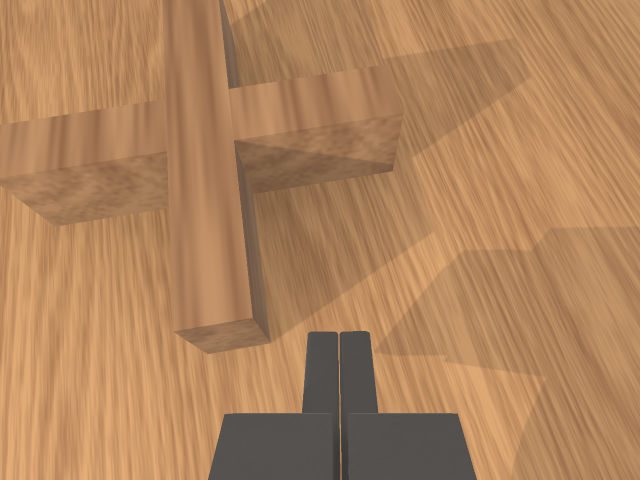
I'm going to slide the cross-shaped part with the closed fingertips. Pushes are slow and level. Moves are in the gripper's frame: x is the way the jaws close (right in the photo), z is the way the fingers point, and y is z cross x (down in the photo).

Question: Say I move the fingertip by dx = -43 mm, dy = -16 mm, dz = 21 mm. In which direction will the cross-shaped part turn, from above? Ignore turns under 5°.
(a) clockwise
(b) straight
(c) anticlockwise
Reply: a

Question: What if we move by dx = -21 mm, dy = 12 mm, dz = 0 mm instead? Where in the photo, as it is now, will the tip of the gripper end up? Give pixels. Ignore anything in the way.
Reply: [245, 390]

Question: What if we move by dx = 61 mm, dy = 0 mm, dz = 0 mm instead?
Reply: [637, 346]

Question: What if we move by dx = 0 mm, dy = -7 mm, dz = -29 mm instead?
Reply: [340, 448]
